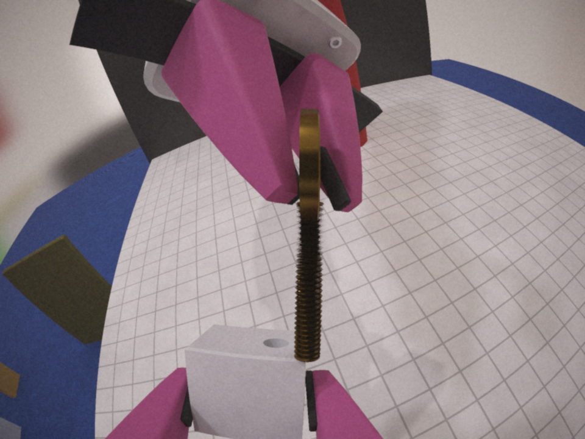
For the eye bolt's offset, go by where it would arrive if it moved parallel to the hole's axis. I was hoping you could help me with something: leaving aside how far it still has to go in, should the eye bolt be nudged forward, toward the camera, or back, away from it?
back

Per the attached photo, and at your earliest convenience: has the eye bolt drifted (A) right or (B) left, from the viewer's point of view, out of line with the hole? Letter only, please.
A

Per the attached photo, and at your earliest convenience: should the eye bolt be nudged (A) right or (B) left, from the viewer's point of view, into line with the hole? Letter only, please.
B

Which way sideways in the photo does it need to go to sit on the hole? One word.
left
